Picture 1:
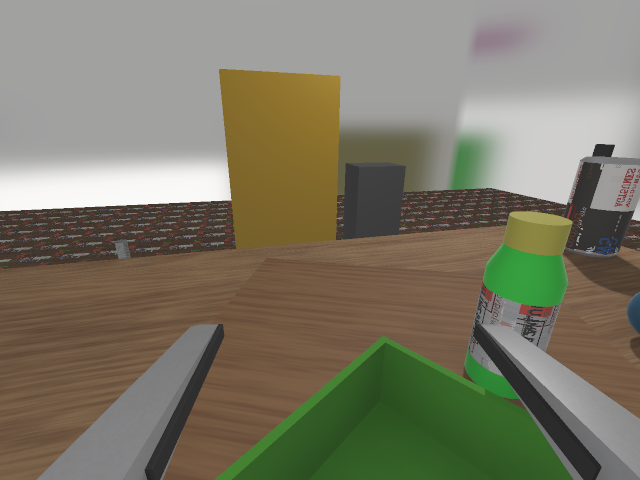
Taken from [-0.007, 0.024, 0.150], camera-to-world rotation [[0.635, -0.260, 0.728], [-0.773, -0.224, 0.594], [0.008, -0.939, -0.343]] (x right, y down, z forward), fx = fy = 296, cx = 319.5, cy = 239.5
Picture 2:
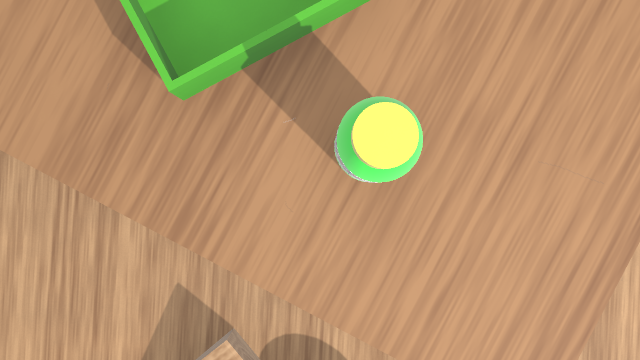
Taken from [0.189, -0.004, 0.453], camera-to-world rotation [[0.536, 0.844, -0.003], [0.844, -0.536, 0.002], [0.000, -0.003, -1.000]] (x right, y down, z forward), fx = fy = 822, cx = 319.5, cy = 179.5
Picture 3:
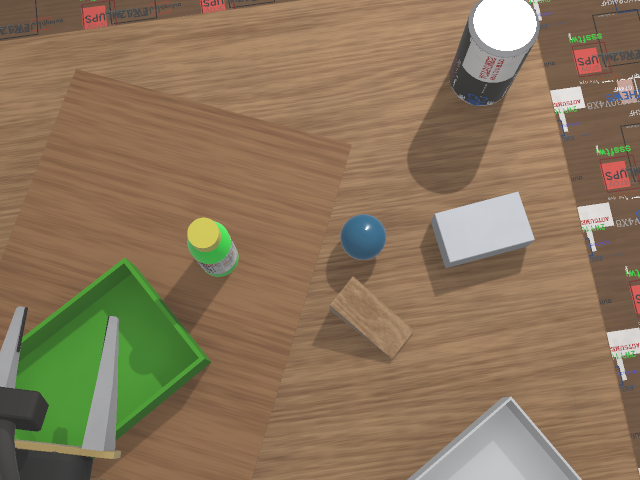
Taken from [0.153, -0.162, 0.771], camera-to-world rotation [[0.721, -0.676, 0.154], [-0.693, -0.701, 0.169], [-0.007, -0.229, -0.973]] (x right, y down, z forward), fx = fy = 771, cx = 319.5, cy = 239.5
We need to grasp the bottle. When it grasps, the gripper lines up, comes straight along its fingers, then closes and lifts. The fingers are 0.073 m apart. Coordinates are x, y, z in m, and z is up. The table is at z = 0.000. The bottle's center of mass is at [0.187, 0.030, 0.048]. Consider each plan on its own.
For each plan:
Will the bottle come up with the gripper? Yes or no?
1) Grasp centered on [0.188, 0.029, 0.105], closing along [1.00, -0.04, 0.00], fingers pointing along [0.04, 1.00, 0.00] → Yes
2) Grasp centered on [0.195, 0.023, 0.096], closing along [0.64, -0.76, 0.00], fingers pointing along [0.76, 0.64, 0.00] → Yes
